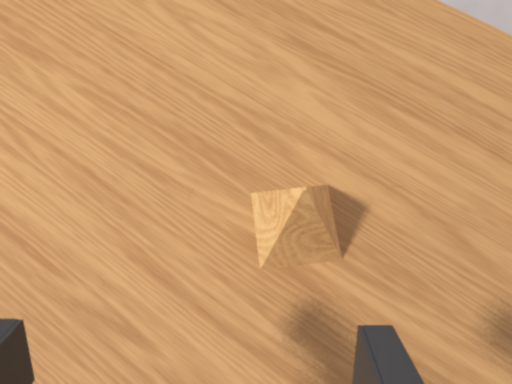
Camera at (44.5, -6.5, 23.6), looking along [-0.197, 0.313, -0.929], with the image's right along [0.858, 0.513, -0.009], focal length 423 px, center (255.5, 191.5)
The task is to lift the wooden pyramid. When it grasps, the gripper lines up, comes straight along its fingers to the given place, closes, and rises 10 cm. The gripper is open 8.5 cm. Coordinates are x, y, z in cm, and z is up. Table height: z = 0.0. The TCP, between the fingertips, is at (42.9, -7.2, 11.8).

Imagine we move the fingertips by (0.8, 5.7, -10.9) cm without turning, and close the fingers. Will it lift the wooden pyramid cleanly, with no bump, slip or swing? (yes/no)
no
